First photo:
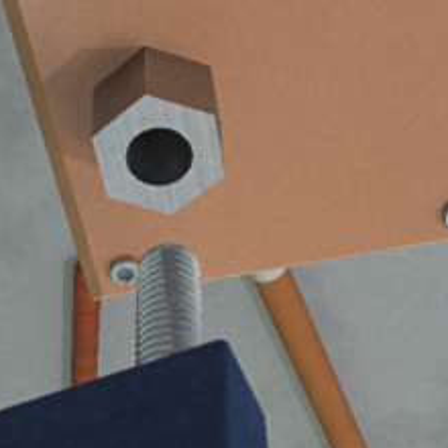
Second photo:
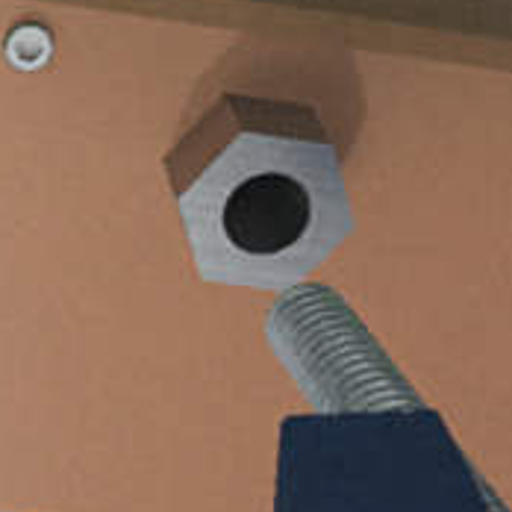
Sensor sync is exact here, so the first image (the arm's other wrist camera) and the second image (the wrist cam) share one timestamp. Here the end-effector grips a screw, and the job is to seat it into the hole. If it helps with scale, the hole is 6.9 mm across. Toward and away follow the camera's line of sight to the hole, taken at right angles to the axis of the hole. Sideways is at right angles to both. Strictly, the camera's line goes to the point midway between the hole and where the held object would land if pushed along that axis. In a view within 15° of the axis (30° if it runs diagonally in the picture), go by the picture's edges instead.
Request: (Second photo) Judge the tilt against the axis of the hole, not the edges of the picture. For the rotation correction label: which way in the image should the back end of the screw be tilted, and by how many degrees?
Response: Left, 6.5°
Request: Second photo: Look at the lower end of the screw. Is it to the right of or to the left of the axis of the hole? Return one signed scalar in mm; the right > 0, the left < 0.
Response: -1
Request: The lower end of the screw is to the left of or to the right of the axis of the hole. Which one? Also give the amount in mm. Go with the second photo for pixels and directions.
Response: 1 mm left
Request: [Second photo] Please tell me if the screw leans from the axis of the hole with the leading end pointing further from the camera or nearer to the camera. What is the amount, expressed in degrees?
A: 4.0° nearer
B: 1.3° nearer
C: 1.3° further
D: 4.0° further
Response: A
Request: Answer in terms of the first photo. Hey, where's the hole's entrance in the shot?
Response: (159, 157)
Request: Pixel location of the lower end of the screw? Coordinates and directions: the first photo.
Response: (169, 269)
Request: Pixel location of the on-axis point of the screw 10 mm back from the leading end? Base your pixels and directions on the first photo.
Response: (168, 330)
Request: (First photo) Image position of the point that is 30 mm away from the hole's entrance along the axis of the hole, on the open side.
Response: (165, 357)
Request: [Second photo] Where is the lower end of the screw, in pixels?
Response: (304, 318)
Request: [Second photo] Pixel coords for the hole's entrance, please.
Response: (266, 214)
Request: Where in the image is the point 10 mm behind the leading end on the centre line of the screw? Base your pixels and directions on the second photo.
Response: (352, 384)
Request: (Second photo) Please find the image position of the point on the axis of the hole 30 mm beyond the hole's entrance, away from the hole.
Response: (345, 392)
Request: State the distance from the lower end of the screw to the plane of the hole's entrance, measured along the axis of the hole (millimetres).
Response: 18
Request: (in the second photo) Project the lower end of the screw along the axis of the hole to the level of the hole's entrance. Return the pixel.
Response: (261, 220)
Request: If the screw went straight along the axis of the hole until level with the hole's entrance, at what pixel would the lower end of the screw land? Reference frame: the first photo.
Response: (165, 158)
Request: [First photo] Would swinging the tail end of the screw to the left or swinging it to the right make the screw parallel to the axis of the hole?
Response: Right
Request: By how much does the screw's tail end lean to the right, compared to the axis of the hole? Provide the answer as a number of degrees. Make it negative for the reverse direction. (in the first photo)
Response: -1.9
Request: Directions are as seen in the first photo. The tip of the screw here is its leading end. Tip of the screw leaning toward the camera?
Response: No
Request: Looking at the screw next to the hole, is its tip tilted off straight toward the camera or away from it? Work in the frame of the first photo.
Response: Its tip is tilted off away from the camera.
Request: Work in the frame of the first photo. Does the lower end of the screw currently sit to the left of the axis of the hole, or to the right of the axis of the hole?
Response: Right
